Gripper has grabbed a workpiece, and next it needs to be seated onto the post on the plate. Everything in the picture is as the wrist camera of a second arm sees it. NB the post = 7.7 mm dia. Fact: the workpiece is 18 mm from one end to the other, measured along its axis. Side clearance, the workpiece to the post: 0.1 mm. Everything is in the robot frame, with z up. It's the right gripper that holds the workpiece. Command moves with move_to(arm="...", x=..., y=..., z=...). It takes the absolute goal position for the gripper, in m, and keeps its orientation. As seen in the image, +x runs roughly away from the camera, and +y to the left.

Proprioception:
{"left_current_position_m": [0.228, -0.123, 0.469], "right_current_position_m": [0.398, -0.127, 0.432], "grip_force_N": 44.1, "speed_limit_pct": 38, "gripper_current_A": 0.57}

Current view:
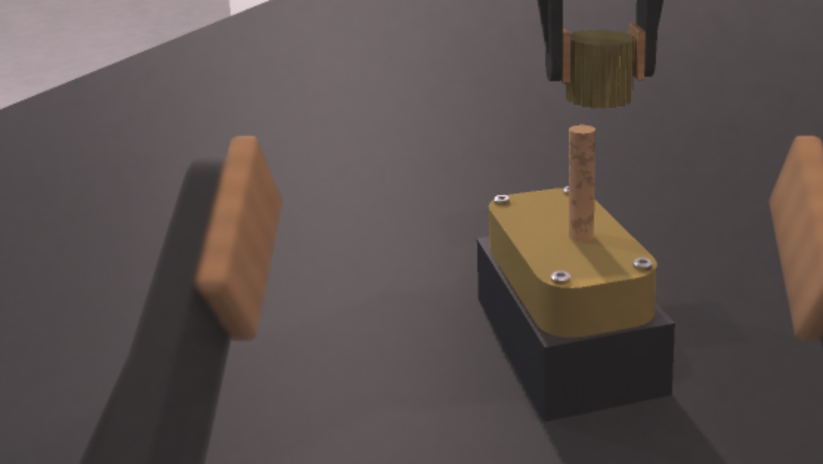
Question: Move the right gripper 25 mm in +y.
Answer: move_to(arm="right", x=0.398, y=-0.102, z=0.432)
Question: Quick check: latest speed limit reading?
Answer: 38%
